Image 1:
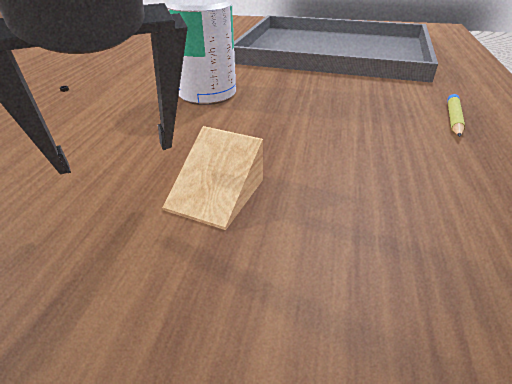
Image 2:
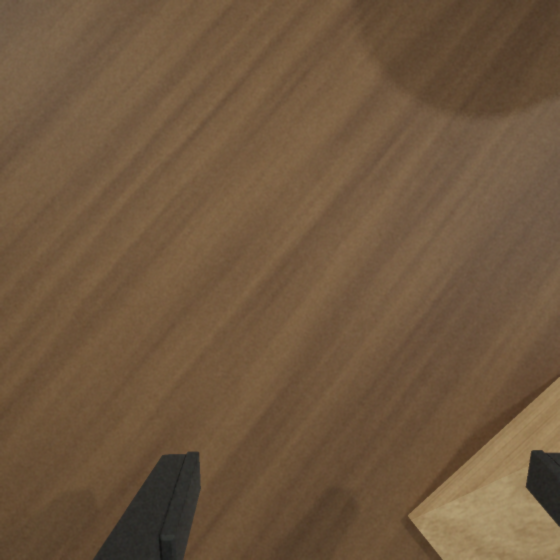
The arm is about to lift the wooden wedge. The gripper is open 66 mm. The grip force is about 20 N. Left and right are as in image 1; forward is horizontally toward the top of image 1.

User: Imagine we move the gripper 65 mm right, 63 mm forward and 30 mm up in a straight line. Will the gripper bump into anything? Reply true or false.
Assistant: false
